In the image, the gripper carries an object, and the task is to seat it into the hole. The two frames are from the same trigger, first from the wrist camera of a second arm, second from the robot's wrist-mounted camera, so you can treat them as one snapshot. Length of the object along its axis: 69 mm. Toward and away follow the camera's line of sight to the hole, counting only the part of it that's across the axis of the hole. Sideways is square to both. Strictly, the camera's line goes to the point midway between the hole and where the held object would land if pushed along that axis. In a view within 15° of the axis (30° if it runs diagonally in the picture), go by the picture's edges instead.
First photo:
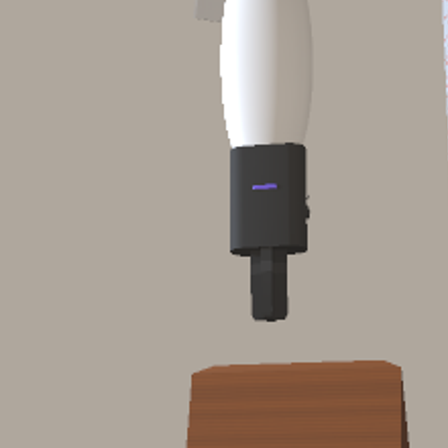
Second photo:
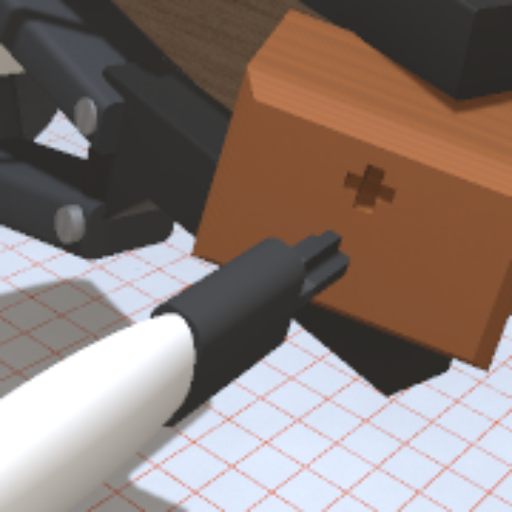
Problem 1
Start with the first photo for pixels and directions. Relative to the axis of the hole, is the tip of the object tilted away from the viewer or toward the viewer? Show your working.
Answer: Tip at [269, 319]
30 mm back along its center line: [266, 64]
If it were straight, that would be at [279, 111]
The difference has a component of 58.3 px toward the viewer
At about 5.59 px/mm, that's 58.3 / 5.59 = 10.4 mm
Its rear end leans asin(10.4 / 30) = 20° that way, so its tip points away from the viewer
Final answer: away

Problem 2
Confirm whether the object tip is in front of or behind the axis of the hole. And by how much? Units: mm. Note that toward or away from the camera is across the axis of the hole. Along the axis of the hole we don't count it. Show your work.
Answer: The first photo: tip at [269, 319], hole at [273, 416]
The second photo: tip at [331, 251], hole at [369, 189]
Let g be the gap along the axis, d the offset away from the first photo's camera, and s the offset to the right in the first photo
s ≈ -0.9 mm
In the first photo it looks 11.1 mm out along the axis: 0.9 g - 0.43 d = 11.1
In the second photo it looks -0.7 mm across the axis (right is positive): 0.97 d + 0.24 s = -0.7
Solving: g = 12.1 mm, d = -0.5 mm
Final answer: in front, 0.5 mm

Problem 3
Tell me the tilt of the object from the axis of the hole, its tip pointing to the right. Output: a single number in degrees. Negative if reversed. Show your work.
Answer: Tip at [269, 319]
30 mm back along its center line: [266, 64]
If it were straight, that would be at [279, 111]
The difference has a component of 14.4 px to the left
At about 8.29 px/mm, that's 14.4 / 8.29 = 1.7 mm
Its rear end leans asin(1.7 / 30) = 3° that way, so its tip points to the right
Final answer: 3
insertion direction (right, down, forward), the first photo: [-0.06, 0.91, -0.42]
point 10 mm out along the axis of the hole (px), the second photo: [342, 250]
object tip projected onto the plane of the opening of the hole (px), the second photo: [364, 178]
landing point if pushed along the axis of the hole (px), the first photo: [264, 413]
